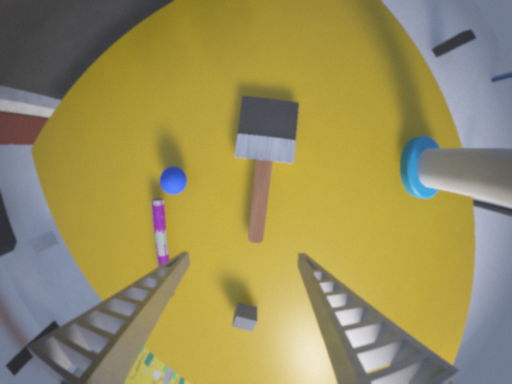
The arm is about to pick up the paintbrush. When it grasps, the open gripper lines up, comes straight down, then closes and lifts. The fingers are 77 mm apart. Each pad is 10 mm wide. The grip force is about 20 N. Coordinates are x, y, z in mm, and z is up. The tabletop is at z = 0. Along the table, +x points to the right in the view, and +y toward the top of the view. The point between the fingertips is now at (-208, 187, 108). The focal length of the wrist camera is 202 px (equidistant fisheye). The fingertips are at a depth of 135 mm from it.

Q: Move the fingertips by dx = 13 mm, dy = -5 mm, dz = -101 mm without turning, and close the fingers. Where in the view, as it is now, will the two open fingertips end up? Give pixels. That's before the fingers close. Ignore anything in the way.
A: (227, 224) and (292, 224)

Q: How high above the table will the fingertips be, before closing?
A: 7 mm

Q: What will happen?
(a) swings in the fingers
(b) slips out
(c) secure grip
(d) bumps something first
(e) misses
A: c

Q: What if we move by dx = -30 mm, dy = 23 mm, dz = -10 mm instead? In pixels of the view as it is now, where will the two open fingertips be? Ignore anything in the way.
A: (155, 222) and (255, 225)

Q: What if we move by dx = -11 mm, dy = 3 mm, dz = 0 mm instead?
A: (174, 253) and (282, 255)

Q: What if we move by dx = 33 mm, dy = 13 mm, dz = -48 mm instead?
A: (239, 223) and (322, 222)

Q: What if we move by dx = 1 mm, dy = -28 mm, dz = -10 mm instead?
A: (198, 282) and (293, 283)

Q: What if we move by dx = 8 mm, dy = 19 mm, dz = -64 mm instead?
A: (216, 212) and (294, 212)

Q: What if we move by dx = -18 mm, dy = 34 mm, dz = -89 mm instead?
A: (196, 193) and (266, 192)

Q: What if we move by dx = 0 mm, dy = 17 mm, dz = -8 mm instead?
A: (189, 232) and (296, 233)

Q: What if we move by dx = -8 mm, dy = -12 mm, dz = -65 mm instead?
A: (202, 240) and (276, 241)
